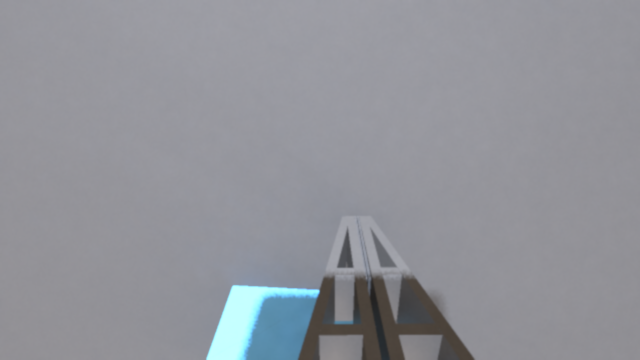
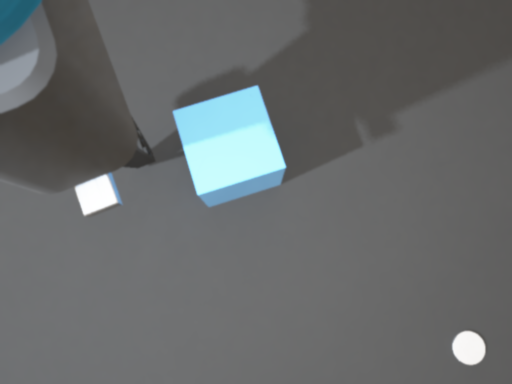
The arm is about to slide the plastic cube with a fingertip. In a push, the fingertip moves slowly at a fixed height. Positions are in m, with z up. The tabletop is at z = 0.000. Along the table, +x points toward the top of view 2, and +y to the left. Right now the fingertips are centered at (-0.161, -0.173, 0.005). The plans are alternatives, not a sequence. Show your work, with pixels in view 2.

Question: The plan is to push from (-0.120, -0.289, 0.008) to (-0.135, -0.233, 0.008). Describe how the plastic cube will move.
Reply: Center of mass: (231, 151)
Path: (318, 98) to (235, 120)
Looking along the push, its line passes 0.025 m right of the center of mass.
Pushing on the right turns it counterclockwise.
Answer: It slides, and turns counterclockwise by about 25° (seen from above).

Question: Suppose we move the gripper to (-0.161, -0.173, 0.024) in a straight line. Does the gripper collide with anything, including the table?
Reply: Path of the gripper's tip: (144, 158) to (136, 151)
Height above the table: 0.005 m to 0.024 m
Nothing is in the way.
Answer: No.

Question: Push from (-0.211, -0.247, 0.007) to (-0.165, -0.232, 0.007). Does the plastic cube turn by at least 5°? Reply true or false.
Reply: Center of mass: (231, 151)
Path: (256, 234) to (234, 163)
The line of the push goes through the center of mass.
That leaves almost no lever to turn it.
Answer: false

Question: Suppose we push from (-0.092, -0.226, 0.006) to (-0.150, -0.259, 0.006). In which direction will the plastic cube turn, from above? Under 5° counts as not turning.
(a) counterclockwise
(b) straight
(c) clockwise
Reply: Center of mass: (231, 151)
Path: (226, 61) to (274, 142)
Looking along the push, its line passes 0.030 m left of the center of mass.
Pushing on the left turns it clockwise.
Answer: c

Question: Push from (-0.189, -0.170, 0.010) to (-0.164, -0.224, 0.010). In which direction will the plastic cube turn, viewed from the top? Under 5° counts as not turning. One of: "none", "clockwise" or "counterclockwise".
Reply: Center of mass: (231, 151)
Path: (136, 198) to (220, 161)
Looking along the push, its line passes 0.001 m left of the center of mass.
That leaves almost no lever to turn it.
Answer: none
